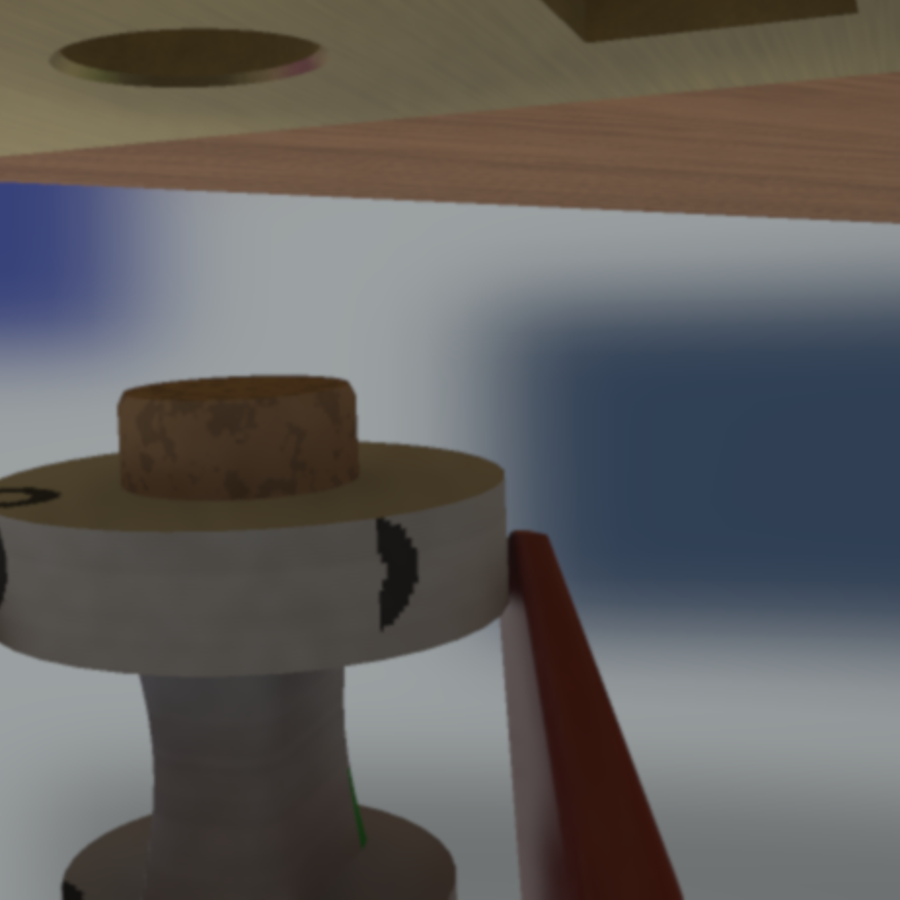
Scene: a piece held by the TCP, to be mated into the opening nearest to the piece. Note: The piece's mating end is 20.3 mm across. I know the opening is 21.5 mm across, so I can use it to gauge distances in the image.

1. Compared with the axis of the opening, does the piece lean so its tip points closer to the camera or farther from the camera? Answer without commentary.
Closer

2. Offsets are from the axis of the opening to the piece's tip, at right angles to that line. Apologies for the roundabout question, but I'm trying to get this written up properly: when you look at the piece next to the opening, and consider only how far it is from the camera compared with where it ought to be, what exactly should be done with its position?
Move it closer to the camera

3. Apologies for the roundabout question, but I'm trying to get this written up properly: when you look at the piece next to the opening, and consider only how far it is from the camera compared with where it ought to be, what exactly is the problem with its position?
It's too far from the camera

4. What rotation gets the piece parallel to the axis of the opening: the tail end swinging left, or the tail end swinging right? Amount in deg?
Left, 1°

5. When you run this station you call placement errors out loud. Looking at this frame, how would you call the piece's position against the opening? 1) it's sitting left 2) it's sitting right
2

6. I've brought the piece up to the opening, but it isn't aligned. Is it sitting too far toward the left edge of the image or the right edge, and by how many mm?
The right edge, 3 mm
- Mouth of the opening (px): [190, 60]
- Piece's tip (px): [235, 387]
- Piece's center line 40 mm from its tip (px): [257, 844]
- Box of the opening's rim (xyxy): [60, 31, 319, 85]
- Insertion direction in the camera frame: [-0.02, -1.00, 0.02]
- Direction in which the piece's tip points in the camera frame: [-0.05, -1.00, -0.07]
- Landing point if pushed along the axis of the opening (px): [228, 68]
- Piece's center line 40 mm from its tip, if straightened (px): [246, 861]
